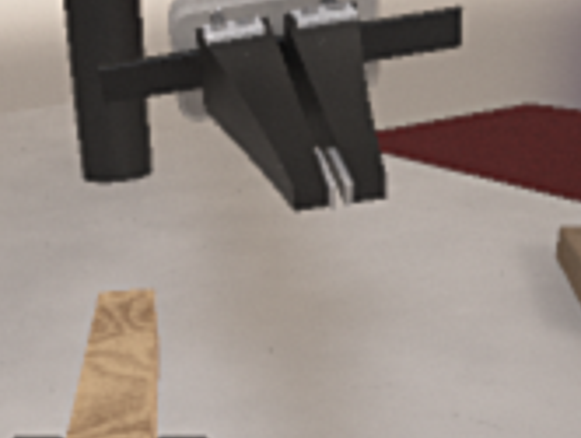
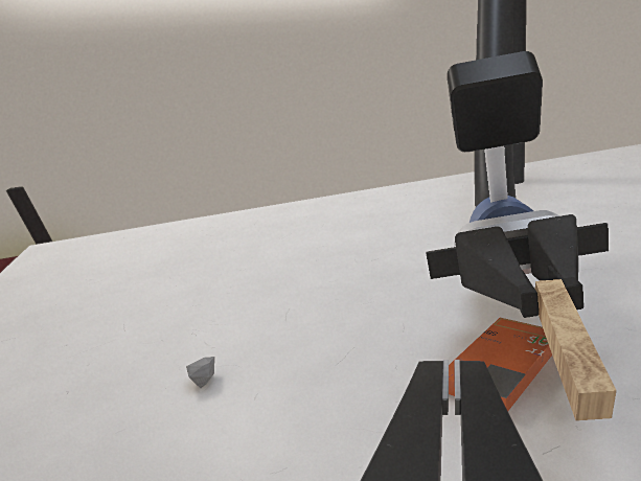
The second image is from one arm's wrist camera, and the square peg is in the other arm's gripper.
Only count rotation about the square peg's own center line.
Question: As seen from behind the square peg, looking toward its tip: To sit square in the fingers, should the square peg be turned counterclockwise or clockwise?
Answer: clockwise
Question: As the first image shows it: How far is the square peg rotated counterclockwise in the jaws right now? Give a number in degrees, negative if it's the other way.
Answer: +5
